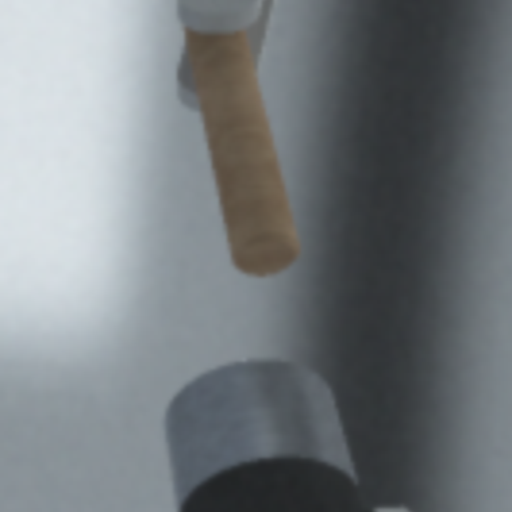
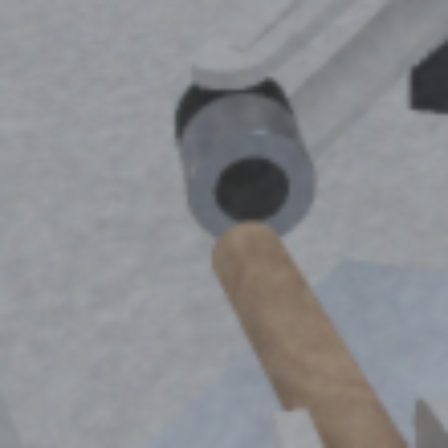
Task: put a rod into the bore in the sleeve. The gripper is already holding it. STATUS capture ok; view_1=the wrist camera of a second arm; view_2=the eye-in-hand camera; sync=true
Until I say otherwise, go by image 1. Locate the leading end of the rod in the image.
(267, 259)
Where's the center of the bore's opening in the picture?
(247, 414)
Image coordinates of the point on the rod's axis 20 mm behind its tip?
(241, 147)
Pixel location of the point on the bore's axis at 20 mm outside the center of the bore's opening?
(221, 289)
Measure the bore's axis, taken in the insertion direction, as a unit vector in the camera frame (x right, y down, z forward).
[0.02, 0.72, -0.69]
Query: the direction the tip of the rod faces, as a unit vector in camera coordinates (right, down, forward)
[0.05, 0.82, -0.57]
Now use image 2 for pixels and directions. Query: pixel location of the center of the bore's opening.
(251, 190)
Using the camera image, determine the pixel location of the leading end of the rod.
(244, 251)
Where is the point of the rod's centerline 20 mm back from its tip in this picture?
(296, 343)
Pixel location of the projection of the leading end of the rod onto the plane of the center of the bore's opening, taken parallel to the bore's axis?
(219, 147)
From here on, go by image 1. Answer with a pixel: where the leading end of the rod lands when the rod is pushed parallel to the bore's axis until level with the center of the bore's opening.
(312, 433)
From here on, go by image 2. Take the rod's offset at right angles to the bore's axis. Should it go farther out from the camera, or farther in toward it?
Farther out from the camera, 8.0 mm.
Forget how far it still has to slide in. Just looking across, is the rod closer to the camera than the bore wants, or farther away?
closer
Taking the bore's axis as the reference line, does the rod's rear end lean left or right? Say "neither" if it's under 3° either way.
Right
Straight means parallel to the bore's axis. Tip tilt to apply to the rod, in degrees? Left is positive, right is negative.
-9°
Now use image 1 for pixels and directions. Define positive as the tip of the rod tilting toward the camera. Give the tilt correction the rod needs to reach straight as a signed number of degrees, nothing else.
9
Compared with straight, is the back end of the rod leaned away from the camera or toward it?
Toward the camera
